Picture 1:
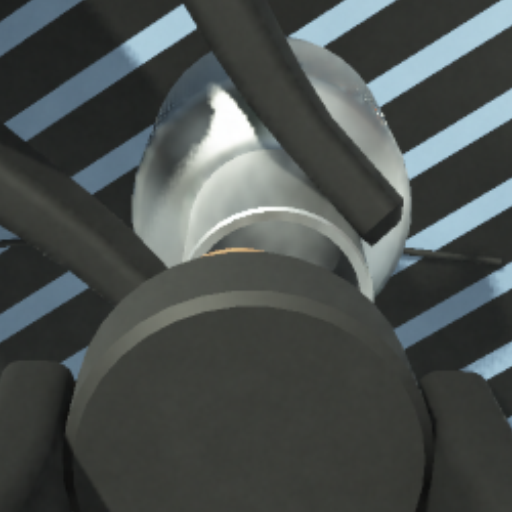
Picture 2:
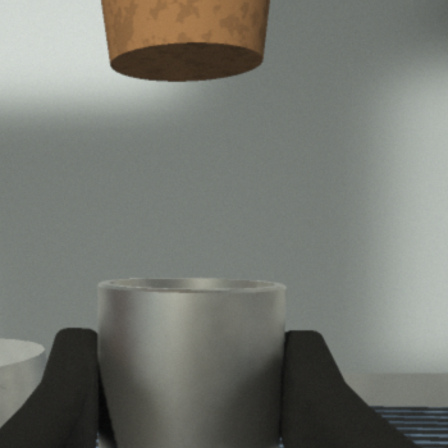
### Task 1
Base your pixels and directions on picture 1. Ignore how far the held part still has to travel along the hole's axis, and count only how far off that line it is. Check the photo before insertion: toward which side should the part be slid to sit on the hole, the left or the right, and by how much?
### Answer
The right, 4 mm

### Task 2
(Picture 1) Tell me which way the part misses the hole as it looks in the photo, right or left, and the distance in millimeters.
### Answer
Left, 4 millimeters

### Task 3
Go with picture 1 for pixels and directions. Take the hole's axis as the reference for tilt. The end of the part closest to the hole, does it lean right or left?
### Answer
It leans left.

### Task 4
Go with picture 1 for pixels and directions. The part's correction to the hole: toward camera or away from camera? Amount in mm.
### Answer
Away from camera, 7 mm.

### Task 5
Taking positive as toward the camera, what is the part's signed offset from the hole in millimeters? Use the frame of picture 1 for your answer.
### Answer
+7 mm
